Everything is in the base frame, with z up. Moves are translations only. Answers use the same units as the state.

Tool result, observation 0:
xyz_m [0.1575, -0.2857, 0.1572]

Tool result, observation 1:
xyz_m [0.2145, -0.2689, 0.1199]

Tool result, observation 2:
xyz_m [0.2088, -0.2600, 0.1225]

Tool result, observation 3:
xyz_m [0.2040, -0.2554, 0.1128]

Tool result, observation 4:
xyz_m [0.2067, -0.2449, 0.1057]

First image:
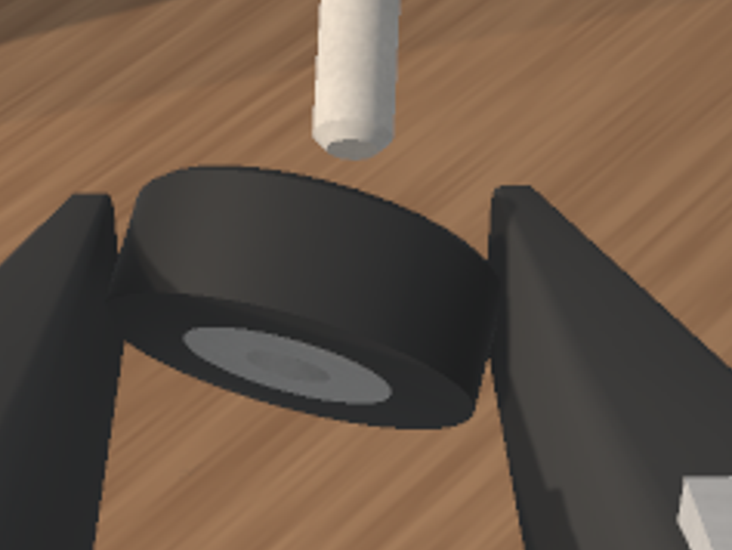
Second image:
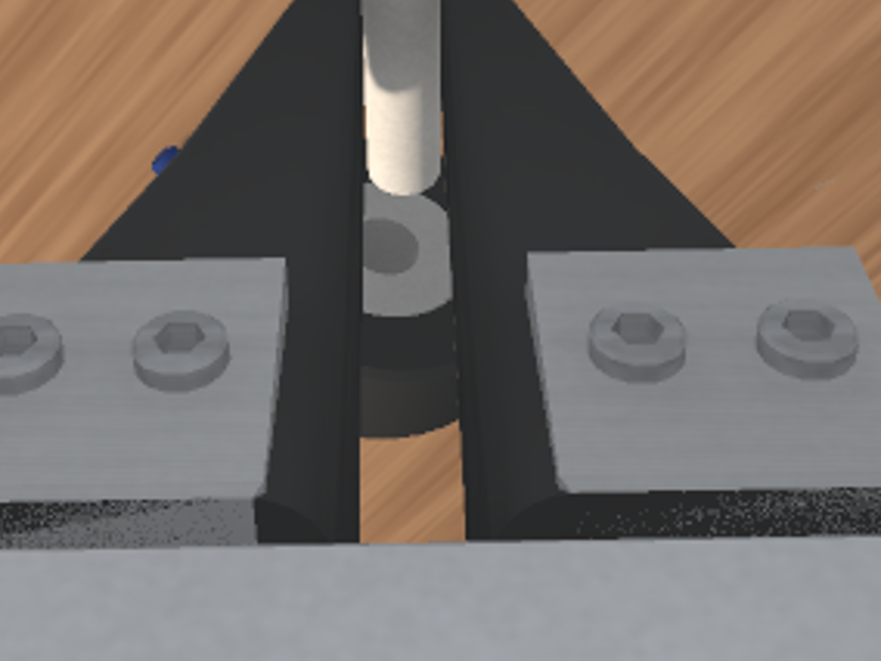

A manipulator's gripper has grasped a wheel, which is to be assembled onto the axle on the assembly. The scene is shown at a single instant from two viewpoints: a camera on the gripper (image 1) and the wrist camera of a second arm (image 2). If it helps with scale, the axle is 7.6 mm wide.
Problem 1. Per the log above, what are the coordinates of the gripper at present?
[0.2067, -0.2449, 0.1057]

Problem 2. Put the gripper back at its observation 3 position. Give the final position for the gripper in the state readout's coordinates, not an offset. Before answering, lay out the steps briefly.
Now at [0.2067, -0.2449, 0.1057]
Move by [-0.0027, -0.0105, 0.0071]
x: 0.2067 - 0.0027 = 0.2040
y: -0.2449 - 0.0105 = -0.2554
z: 0.1057 + 0.0071 = 0.1128
Final answer: [0.2040, -0.2554, 0.1128]
